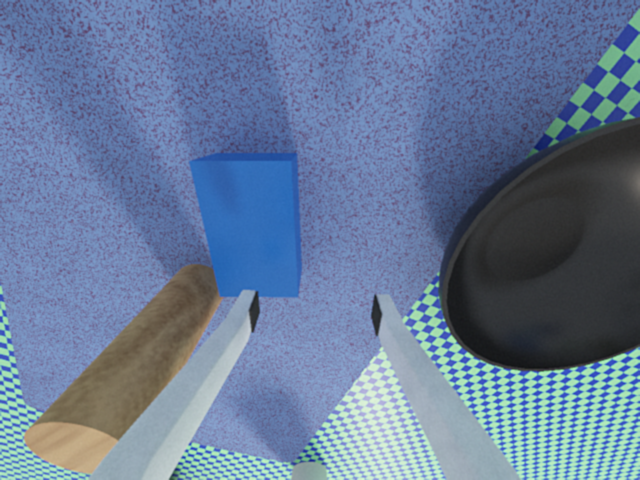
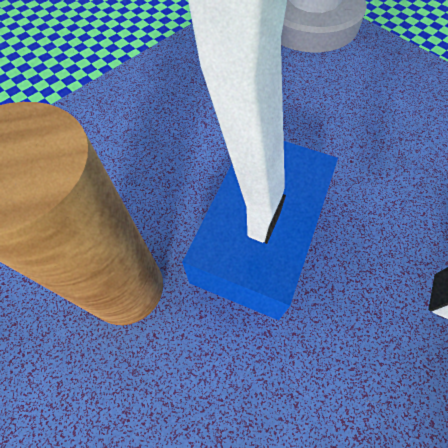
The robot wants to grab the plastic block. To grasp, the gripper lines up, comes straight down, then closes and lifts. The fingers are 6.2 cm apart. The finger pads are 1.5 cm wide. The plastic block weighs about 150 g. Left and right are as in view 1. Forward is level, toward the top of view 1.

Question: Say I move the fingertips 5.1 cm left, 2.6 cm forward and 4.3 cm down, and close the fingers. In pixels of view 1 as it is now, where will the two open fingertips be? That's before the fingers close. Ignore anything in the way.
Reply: (193, 226) and (286, 229)

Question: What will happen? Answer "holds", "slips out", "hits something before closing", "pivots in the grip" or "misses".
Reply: hits something before closing

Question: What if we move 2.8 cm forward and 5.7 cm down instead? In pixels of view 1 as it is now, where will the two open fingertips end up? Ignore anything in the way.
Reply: (273, 216) and (361, 219)
